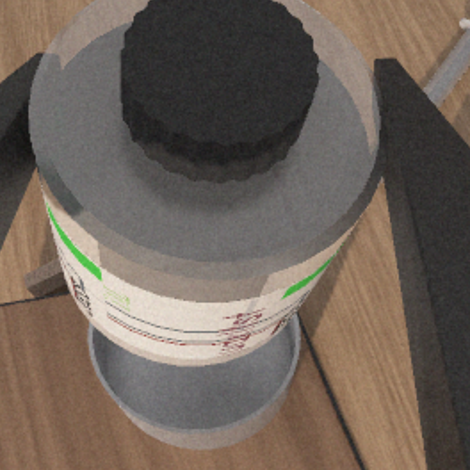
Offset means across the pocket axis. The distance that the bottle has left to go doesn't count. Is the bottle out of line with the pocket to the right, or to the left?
right

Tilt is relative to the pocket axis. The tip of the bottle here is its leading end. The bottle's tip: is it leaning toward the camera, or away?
away

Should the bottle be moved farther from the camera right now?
No

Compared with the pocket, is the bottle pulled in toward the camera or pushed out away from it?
Pushed out

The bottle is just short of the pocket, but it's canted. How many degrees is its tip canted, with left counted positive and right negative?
+6°

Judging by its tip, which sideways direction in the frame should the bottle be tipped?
Right

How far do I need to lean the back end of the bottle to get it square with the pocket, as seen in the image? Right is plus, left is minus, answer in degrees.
-6°
